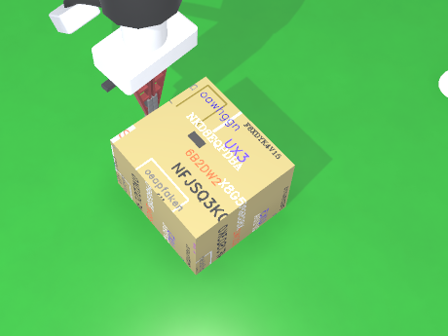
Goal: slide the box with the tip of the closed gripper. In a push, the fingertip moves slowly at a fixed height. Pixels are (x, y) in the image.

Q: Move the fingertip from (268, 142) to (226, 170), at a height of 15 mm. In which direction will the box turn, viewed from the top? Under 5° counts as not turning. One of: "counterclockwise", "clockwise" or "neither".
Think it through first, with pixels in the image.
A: In the image, it goes mostly left.
The center of mass is at (200, 174). Projected to the push's height, it's at (200, 188).
The push's line passes through the center of mass.
Pushing left, through the center of mass, slides it with almost no turn.
Answer: neither
